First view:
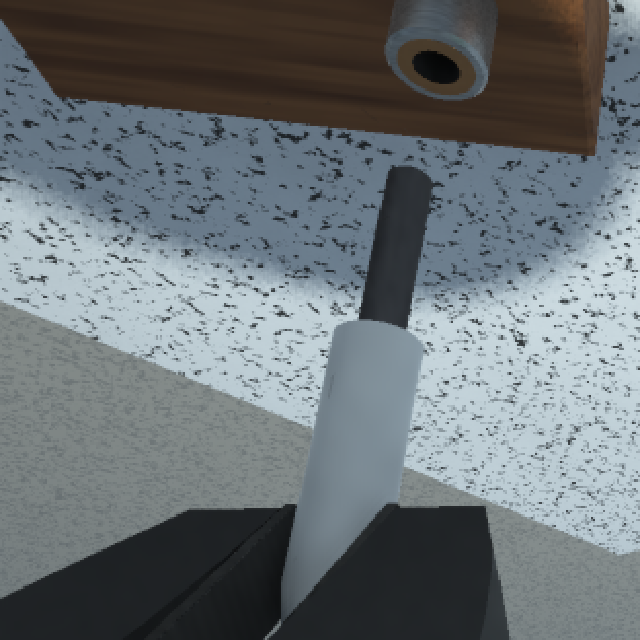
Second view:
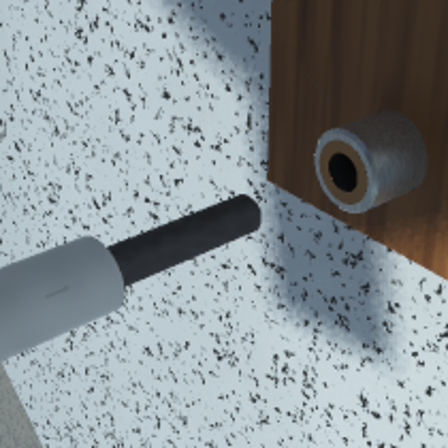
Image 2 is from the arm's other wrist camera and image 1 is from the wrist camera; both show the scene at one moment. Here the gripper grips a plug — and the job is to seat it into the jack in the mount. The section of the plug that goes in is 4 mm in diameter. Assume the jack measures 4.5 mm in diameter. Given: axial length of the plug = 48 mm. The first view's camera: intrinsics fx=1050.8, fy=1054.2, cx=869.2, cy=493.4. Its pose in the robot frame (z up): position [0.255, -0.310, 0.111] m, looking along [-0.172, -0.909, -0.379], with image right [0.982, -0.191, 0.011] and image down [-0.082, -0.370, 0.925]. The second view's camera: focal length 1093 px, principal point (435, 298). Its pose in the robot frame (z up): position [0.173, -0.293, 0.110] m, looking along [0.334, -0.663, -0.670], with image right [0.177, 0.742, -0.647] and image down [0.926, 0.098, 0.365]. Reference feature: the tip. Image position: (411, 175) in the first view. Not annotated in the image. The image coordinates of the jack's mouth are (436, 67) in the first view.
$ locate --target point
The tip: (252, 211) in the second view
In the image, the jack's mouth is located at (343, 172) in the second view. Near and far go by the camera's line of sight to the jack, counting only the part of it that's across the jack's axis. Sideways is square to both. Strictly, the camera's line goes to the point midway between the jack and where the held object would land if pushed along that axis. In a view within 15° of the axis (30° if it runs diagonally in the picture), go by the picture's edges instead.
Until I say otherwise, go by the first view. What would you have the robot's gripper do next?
It's lined up and straight, so slide it straight in.
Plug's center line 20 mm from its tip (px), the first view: (375, 361)
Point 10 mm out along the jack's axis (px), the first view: (421, 148)
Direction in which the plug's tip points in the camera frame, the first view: [-0.01, -0.93, 0.38]
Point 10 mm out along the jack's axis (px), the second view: (275, 200)
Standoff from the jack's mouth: 14 mm
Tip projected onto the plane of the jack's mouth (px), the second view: (347, 172)
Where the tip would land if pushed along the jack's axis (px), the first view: (432, 62)
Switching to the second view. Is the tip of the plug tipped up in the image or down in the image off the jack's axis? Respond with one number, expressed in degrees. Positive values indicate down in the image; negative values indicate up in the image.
0
